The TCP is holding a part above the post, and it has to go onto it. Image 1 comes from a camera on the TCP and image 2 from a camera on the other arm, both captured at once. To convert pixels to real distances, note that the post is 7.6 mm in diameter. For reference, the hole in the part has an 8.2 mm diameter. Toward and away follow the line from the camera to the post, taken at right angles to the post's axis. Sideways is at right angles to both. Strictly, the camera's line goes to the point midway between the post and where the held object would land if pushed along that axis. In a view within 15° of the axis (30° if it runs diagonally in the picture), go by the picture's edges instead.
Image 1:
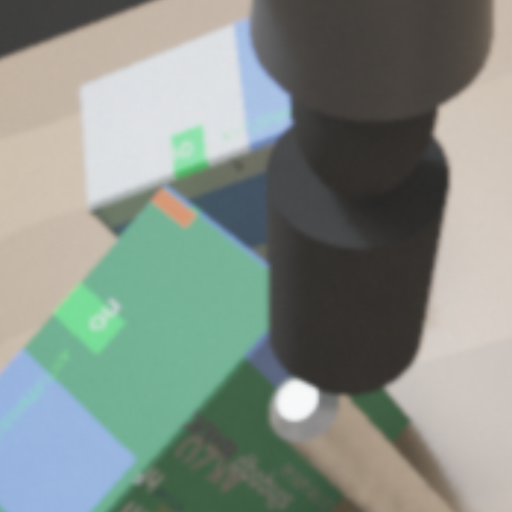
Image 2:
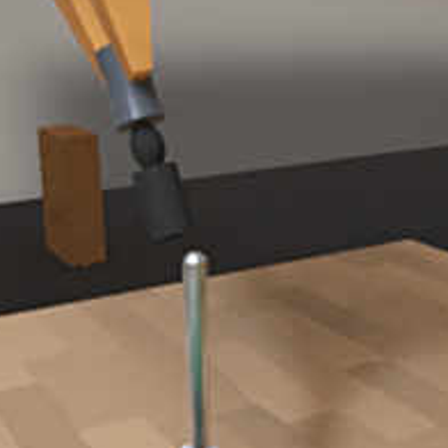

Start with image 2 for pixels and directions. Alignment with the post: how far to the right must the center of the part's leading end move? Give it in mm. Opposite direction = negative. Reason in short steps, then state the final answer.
Leading end at (173, 237), post at (194, 253)
Gap along the axis ≈ 4.3 mm
Pushed straight on, it lands at (173, 250)
Its miss has a component of 20.2 px to the left
Scale that way ≈ 3.13 px/mm
Offset = 20.2 / 3.13 = 6.5 mm
So: 6.5
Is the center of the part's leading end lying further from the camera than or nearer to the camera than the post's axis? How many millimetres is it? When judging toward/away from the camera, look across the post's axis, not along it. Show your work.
Image 2: leading end at (173, 237), post at (194, 253)
Image 1: leading end at (345, 331), post at (297, 400)
Let g be the gap along the axis, d the offset away from image 2's camera, and s the offset to the right in image 2
s ≈ -6.5 mm
In image 2 it looks 5.4 mm out along the axis: 0.96 g + 0.28 d = 5.4
In image 1 it looks 1.4 mm out along the axis: 0.55 g - 0.74 d - 0.39 s = 1.4
Solving: g = 4.3 mm, d = 4.7 mm
So: 4.7 mm further
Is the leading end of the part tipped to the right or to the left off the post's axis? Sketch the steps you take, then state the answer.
Leading end at (173, 237)
50 mm back along its center line: (131, 89)
If it were straight, that would be at (167, 78)
The difference has a component of 38.5 px to the left
At about 3.19 px/mm, that's 38.5 / 3.19 = 12.1 mm
Its tail end leans asin(12.1 / 50) = 14° that way, so its leading end points to the right
So: right
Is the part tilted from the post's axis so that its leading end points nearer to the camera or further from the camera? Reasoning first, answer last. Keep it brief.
If it were straight, the part would be seen about 75° from end-on
It's seen about 95° from end-on
Its tail end leans 95 - 75 = 20° further from the camera, so its leading end points nearer to the camera
So: nearer
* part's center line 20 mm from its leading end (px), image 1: (356, 196)
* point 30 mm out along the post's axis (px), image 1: (151, 255)
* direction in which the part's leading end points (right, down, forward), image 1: [0.00, 0.42, 0.91]
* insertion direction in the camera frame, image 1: [0.40, 0.30, 0.86]
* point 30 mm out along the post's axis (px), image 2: (191, 160)
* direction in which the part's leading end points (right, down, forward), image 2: [0.27, 0.96, -0.05]
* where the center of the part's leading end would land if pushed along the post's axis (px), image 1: (361, 349)
